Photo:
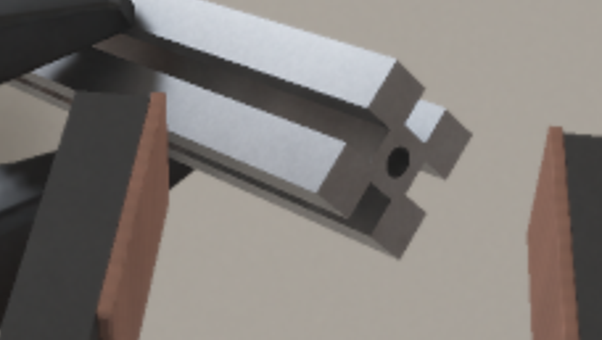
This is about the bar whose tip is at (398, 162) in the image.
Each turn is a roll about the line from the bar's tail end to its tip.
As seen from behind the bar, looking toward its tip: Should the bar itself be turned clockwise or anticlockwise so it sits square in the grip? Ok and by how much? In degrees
15° anticlockwise
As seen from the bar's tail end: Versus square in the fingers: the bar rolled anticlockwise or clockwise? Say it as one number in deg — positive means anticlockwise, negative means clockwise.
-15
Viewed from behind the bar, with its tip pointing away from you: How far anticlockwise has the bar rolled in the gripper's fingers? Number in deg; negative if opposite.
-15
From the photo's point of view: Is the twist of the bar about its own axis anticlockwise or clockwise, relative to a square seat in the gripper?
anticlockwise
